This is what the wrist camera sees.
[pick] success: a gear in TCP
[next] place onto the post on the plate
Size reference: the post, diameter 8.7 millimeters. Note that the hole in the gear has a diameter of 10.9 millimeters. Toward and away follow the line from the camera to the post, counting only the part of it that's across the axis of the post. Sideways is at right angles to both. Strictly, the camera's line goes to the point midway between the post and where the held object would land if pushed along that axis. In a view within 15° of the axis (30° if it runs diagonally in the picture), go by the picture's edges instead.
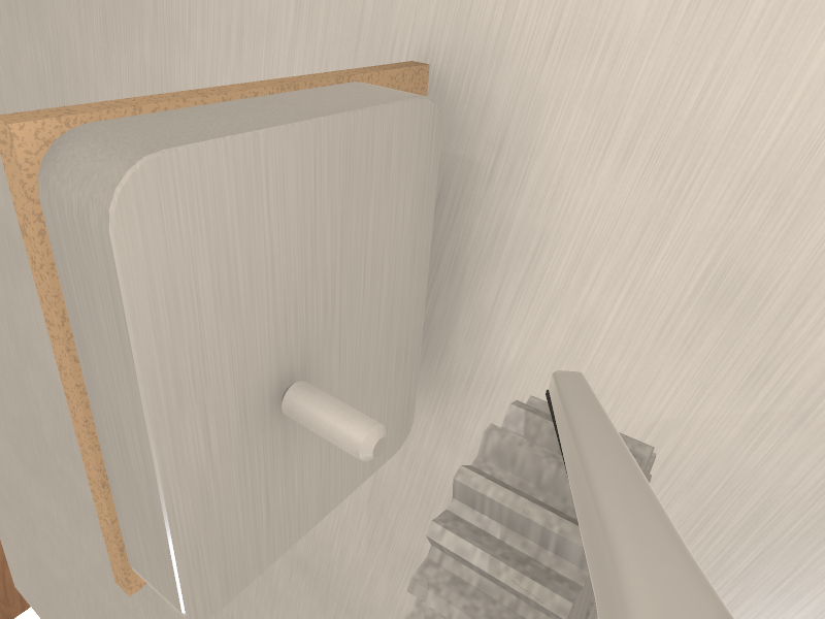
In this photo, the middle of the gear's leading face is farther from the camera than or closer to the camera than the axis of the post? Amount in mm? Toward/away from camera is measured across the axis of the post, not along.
closer, 2.9 mm

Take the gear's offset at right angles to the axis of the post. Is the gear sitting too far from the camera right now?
No

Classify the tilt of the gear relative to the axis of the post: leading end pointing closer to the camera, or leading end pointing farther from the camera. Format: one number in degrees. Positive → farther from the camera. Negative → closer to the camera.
1

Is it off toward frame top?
No

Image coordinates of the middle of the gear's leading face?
[482, 522]

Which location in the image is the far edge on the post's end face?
[384, 449]

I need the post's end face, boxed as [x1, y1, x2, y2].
[372, 436, 386, 457]

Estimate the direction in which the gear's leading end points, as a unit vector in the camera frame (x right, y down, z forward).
[-0.81, -0.31, 0.49]

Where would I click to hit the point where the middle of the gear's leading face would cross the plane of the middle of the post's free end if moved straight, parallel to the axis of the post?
[368, 454]
